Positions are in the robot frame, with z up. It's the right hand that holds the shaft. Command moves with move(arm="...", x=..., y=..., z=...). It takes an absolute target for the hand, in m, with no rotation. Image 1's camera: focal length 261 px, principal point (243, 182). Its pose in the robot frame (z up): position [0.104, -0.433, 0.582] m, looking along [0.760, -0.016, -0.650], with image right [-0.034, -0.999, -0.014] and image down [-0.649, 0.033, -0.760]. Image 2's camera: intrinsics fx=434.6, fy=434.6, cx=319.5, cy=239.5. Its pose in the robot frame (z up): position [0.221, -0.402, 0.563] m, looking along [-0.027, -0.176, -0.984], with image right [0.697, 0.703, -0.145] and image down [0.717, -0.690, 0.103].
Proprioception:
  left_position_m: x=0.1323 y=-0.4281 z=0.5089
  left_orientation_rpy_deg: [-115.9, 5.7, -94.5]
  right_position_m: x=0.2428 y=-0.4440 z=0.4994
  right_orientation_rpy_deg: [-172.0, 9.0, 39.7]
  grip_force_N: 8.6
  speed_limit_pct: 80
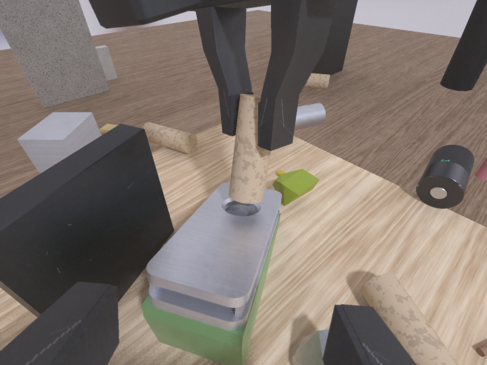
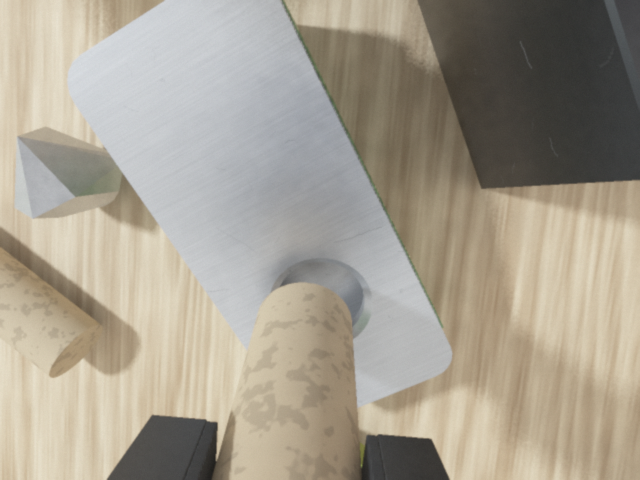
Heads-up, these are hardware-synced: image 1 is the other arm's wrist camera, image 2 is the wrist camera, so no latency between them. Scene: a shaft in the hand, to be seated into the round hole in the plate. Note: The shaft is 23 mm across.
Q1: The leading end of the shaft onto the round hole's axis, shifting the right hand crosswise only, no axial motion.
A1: move(arm="right", x=0.2459, y=-0.4416, z=0.4987)
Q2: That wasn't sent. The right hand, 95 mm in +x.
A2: move(arm="right", x=0.3378, y=-0.4440, z=0.4994)
